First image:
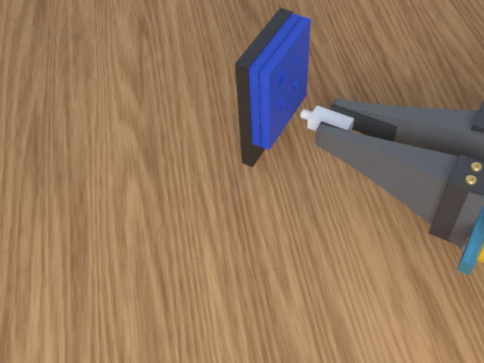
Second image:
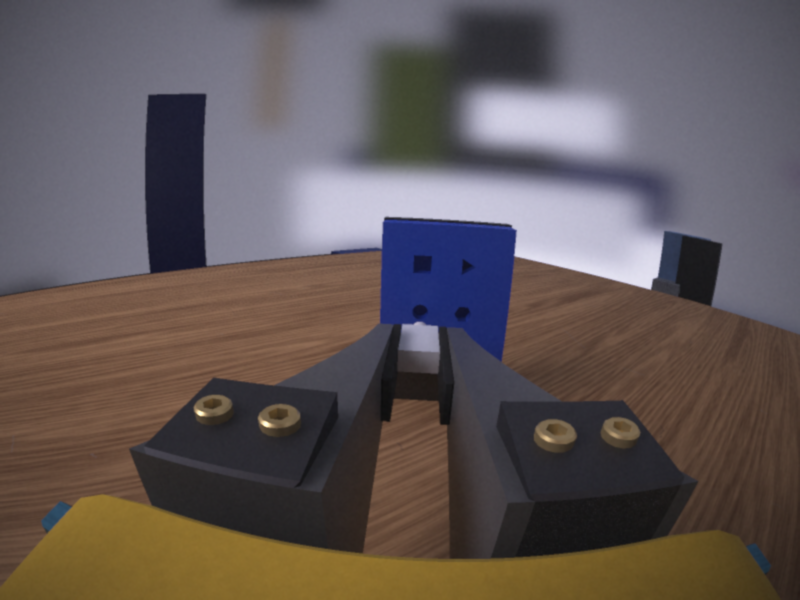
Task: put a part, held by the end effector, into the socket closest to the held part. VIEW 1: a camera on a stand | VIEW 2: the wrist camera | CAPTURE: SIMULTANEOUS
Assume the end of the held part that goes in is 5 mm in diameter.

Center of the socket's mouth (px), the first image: (281, 103)
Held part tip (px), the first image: (302, 113)
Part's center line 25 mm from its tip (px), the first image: (346, 129)
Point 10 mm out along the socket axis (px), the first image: (299, 109)
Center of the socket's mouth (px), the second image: (420, 312)
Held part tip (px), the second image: (419, 328)
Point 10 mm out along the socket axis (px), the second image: (419, 321)
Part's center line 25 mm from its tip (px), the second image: (418, 360)
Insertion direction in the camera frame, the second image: [0.06, -0.27, 0.96]
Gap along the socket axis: 11.9 mm
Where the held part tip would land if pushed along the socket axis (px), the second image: (420, 317)
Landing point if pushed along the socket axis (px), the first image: (282, 105)

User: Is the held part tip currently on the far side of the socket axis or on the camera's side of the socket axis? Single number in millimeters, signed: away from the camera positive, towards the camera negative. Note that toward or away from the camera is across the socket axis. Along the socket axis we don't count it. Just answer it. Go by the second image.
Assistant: 1.9

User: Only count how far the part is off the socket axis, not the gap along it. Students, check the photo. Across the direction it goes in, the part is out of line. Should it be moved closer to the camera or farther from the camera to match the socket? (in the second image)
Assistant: Closer
